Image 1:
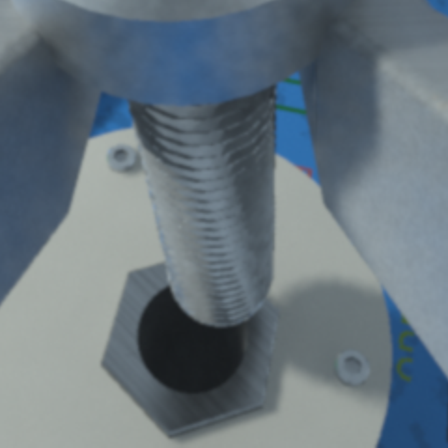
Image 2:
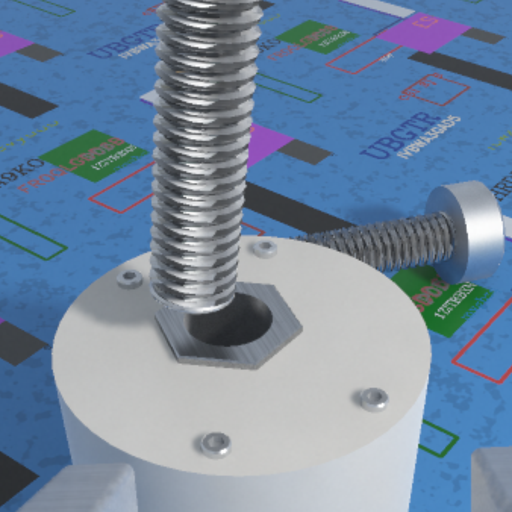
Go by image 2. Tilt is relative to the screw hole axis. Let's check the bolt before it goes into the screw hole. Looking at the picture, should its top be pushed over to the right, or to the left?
Left

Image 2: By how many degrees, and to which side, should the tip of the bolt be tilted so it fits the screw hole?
6.5° to the right

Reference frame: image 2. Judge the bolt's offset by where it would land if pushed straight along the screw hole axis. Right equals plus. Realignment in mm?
8.0 mm

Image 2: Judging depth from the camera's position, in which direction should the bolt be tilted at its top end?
Toward the camera's position

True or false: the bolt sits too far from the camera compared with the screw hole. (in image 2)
False

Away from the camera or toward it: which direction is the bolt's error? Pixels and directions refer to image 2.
Toward the camera.
